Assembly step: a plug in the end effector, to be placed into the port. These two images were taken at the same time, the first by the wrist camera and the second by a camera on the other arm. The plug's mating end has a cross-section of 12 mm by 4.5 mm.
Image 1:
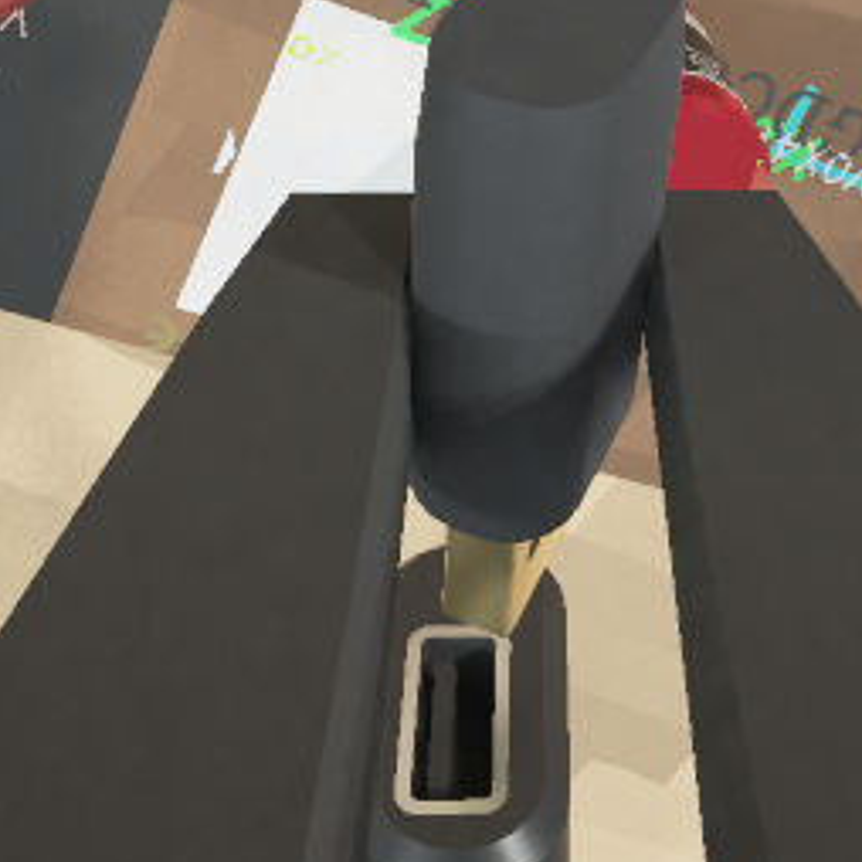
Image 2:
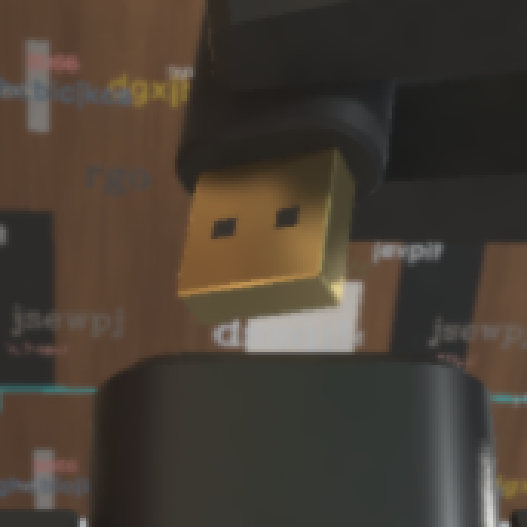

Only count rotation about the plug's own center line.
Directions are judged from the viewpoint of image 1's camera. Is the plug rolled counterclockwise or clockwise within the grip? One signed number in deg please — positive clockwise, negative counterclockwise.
23.6
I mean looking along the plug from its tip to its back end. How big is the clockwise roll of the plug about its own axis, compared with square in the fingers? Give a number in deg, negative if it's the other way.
-23.6
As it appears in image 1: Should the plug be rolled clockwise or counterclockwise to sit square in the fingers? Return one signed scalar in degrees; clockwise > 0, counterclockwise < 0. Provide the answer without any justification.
-23.6
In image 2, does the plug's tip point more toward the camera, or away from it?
toward
